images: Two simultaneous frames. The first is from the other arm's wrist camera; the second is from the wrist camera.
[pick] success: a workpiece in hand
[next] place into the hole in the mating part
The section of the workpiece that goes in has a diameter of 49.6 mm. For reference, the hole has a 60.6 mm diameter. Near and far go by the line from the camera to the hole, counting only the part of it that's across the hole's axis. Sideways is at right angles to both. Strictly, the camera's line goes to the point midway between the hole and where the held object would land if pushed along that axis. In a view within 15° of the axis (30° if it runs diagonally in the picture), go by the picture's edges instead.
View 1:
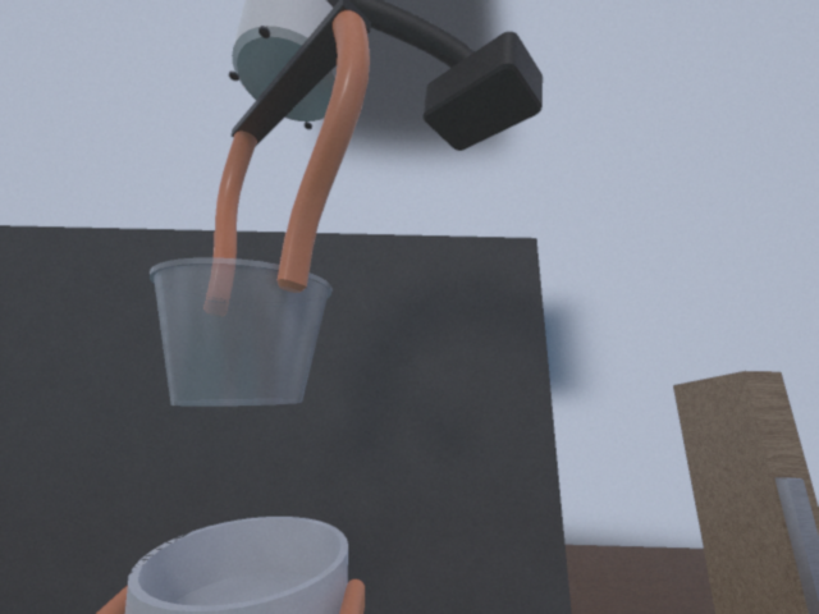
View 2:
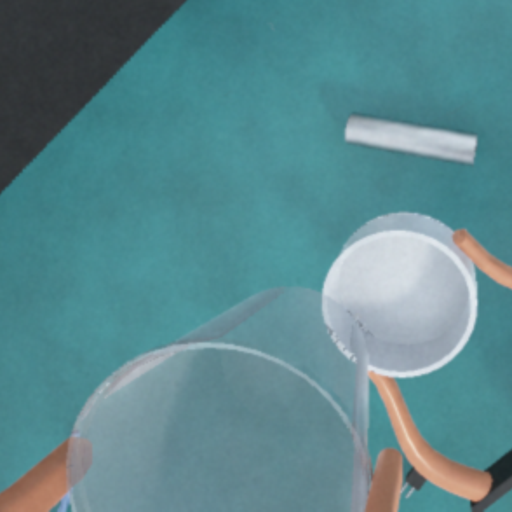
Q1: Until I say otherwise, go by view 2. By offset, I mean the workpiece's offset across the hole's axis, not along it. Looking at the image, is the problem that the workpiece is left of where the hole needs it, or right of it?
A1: It's left of it.
